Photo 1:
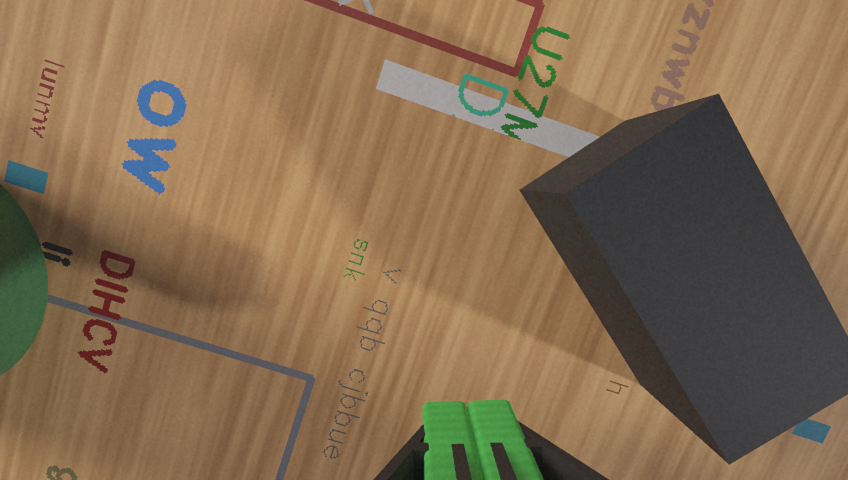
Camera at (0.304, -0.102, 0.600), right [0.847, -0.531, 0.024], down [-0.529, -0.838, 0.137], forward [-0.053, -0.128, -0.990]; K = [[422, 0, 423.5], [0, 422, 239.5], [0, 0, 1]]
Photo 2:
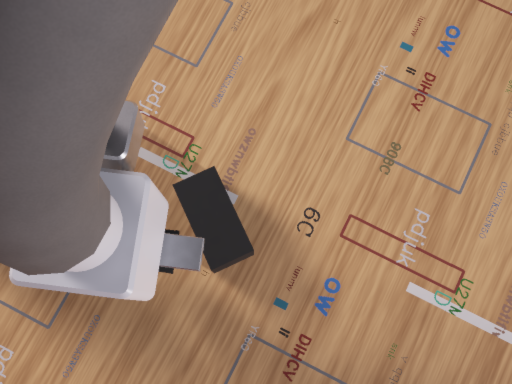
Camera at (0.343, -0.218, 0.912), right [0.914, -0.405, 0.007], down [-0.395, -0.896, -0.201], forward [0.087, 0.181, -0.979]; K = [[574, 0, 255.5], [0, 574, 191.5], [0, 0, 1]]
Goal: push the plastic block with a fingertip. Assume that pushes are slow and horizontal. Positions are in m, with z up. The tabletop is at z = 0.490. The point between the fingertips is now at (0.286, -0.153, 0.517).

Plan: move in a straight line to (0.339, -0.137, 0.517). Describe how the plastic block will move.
It slides, and turns clockwise by about 35° (seen from above).

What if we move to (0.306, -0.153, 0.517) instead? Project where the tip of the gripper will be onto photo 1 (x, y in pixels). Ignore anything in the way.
(548, 384)
